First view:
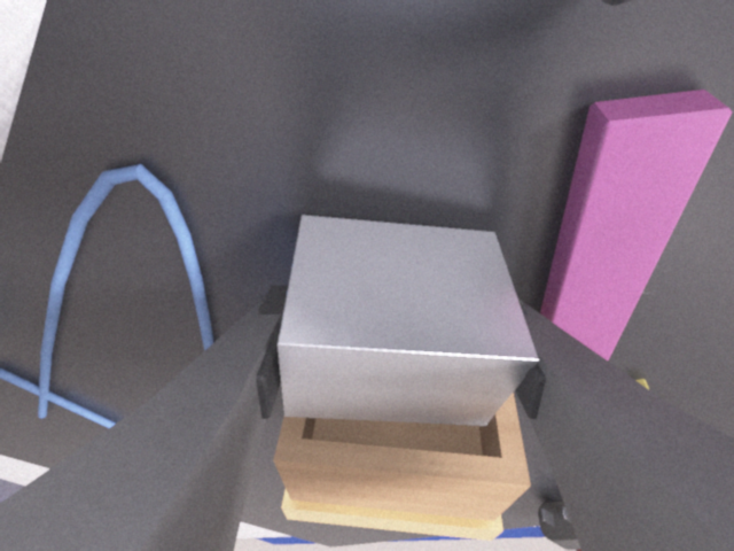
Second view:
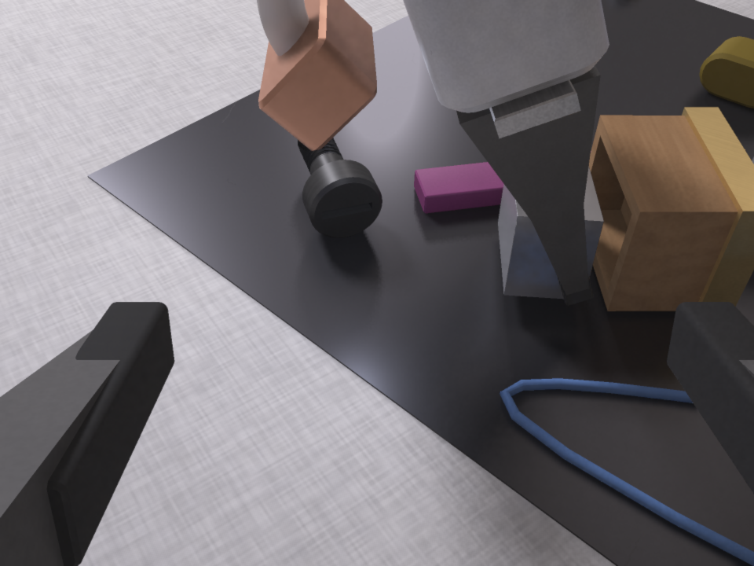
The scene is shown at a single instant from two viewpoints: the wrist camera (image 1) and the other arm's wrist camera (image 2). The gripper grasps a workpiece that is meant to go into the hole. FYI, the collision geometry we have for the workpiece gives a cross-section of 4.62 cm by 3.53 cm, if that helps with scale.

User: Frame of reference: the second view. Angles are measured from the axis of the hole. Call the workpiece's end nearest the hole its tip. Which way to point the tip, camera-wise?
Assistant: Away from the camera.

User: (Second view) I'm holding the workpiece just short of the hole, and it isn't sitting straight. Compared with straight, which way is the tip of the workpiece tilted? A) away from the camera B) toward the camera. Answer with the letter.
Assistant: B

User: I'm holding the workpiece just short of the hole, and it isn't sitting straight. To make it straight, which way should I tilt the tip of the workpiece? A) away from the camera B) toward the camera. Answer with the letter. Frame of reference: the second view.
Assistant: A

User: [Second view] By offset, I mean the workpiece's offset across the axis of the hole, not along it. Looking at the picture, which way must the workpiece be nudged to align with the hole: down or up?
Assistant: Up

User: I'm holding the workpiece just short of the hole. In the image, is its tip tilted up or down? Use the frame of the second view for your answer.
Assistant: Down

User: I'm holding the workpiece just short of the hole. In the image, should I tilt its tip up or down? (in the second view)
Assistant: Up

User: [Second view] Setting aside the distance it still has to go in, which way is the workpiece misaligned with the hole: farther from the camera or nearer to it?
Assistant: Nearer
